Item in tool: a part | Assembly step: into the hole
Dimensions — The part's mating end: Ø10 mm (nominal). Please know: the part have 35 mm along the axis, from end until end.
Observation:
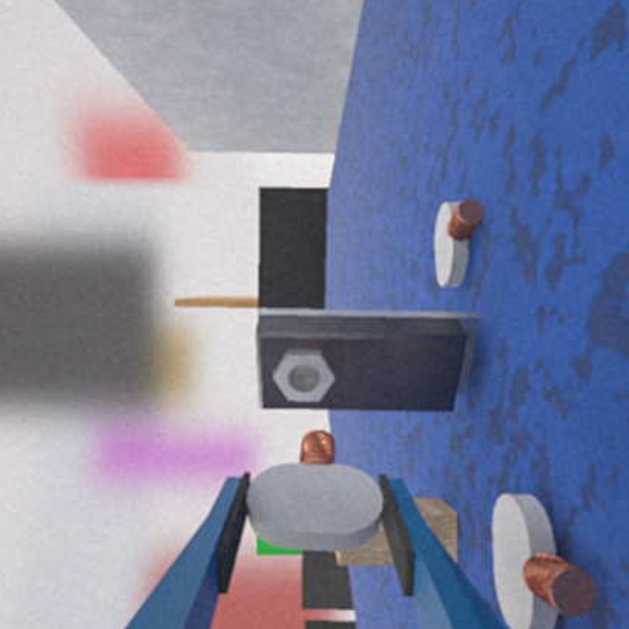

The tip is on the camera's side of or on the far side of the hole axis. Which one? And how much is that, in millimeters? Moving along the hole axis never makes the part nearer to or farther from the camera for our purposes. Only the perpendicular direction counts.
5.2 mm to the far side

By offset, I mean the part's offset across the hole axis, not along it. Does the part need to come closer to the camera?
Yes.

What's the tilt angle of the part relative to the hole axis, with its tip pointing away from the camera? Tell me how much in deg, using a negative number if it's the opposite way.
0

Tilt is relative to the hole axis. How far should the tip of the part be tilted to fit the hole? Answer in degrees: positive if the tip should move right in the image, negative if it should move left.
-3°

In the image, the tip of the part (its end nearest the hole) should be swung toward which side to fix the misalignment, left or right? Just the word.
left

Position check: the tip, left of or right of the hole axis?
Right
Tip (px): (318, 442)
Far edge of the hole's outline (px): (304, 392)
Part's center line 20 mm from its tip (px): (315, 492)
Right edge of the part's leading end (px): (335, 442)
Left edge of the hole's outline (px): (287, 378)
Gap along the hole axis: 26.6 mm
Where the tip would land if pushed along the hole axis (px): (317, 392)
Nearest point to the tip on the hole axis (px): (302, 427)
